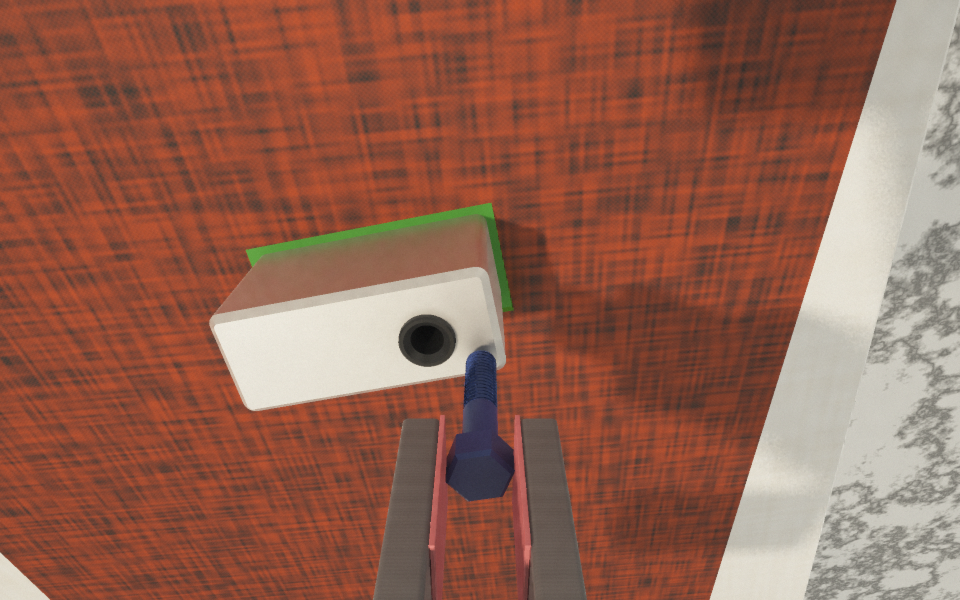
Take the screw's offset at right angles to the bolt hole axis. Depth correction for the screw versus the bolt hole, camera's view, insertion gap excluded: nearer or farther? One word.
nearer
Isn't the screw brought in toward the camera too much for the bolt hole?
No
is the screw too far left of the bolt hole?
no
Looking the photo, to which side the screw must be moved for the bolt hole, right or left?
Left
